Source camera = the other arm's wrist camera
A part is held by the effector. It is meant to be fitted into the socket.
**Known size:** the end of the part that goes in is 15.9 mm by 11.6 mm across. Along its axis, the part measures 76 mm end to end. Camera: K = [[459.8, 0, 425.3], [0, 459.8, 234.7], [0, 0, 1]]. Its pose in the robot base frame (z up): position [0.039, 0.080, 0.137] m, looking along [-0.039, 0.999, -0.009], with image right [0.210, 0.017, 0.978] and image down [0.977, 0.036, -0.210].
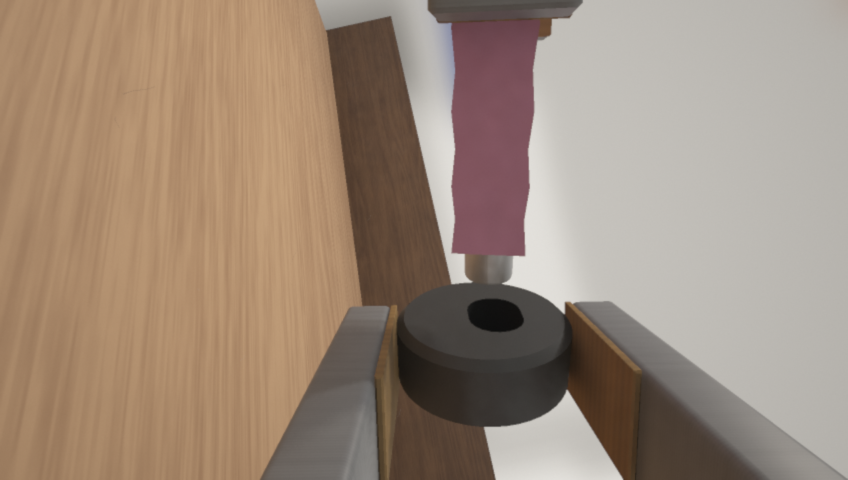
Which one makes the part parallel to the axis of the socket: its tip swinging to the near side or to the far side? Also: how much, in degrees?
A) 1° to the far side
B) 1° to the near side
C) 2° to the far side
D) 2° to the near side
D
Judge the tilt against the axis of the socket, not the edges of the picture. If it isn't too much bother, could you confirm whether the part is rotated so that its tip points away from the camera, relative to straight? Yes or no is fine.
Yes
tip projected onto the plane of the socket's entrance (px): (487, 314)
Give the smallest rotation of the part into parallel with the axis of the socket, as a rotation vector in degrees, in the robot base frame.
[0, 0, -2]
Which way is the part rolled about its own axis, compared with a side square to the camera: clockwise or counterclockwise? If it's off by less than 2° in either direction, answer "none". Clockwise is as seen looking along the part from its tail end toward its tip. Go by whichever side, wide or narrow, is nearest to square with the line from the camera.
none
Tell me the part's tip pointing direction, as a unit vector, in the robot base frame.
[0.91, 0.38, -0.18]
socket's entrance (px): (494, 314)
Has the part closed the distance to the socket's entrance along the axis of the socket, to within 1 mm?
no
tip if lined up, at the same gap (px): (496, 271)
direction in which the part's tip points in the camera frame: [0.02, 0.94, 0.35]
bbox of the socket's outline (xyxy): [467, 298, 523, 332]
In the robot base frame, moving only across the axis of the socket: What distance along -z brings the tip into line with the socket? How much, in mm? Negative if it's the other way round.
-1.9
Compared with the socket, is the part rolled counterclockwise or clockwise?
clockwise
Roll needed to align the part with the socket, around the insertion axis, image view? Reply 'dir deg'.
ccw 9
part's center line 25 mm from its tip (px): (491, 172)
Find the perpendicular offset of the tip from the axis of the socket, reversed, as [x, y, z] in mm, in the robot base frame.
[0.4, 0.0, 1.9]
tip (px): (488, 271)
